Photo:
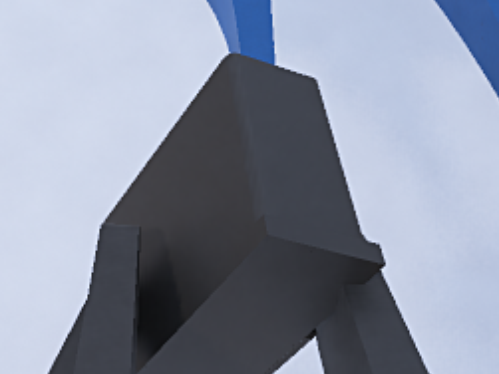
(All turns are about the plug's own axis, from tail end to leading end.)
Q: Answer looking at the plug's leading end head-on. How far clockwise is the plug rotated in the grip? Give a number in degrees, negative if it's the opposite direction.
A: -26

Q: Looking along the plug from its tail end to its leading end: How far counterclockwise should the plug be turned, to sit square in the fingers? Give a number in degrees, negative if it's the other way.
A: 26

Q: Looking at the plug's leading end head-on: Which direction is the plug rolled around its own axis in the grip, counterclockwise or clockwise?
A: Counterclockwise

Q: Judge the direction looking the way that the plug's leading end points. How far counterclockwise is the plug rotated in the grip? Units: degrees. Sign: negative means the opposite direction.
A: -26

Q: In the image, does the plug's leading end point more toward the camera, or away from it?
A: Away
